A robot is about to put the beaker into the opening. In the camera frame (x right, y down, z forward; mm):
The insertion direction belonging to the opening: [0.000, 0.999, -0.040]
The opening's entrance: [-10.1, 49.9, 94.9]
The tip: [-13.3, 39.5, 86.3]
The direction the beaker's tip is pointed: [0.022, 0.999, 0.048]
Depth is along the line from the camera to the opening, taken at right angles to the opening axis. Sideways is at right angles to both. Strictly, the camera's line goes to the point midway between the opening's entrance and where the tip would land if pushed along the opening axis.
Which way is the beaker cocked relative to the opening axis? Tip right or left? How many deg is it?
Right, 2°
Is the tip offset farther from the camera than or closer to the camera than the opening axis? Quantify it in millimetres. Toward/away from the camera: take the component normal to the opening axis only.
Closer, 8.4 mm
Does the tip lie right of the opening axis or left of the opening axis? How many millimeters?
Left, 4.3 mm
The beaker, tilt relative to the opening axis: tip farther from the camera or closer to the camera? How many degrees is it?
Farther, 5°
